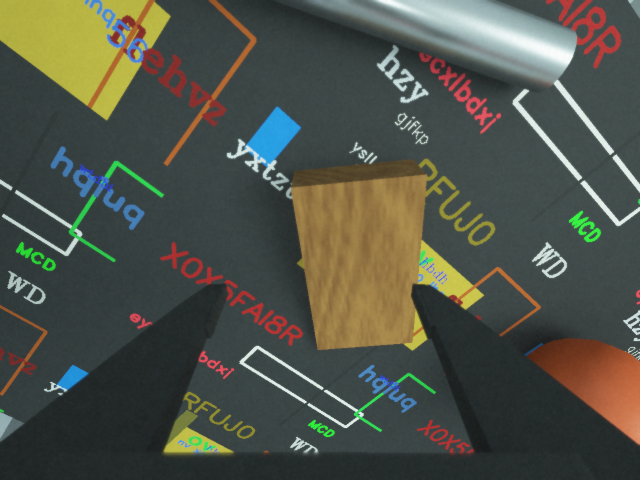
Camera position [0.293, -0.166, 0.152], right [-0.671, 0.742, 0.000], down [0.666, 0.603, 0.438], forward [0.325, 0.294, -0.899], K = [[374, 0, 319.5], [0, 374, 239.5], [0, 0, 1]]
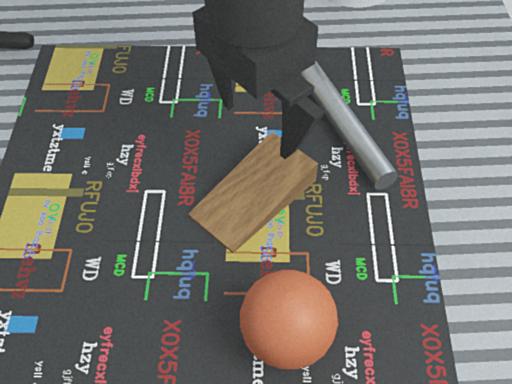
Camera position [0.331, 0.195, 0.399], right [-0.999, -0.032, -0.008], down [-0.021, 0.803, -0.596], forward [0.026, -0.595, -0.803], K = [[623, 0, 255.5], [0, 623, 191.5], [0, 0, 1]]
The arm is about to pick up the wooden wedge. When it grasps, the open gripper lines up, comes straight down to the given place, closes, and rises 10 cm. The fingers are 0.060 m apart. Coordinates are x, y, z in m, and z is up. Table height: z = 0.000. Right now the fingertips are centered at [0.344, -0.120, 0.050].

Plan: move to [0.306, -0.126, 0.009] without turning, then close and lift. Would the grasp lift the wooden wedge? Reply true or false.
false

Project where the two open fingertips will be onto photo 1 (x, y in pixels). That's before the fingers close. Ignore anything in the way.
[295, 161] and [450, 162]

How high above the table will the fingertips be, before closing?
0.009 m

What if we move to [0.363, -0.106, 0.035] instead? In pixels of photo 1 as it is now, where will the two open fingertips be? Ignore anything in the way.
[237, 319] and [392, 320]

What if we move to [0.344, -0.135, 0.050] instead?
[189, 262] and [380, 263]
